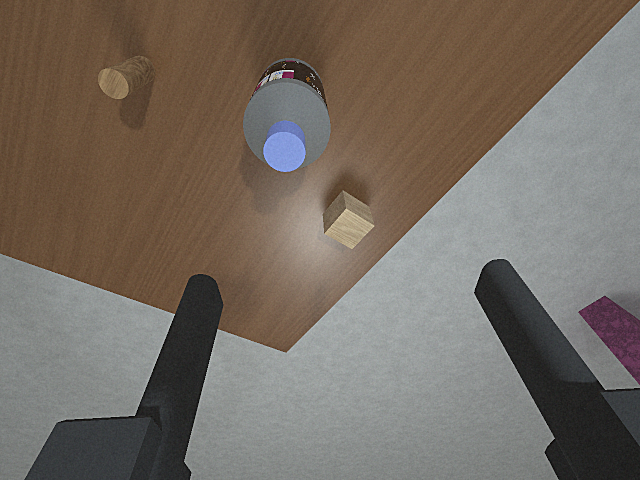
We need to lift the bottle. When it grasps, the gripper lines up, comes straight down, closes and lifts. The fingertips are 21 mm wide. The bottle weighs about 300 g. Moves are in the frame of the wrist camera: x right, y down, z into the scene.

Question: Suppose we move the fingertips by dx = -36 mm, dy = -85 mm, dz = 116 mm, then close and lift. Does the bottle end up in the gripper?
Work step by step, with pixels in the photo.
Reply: Open fingertips: (218, 148) and (351, 142)
Their height above the table: 130 mm
Way in: clear.
The fingers overlap it by 21 mm from their tips.
Width at the pads: 27 mm
Once gripped, the pads press on it head-on.
Weight: about 300 g
Center of mass: (289, 112), 4 mm horizontally from the middle of where it's gripped
The pads can hold that.
Answer: Yes
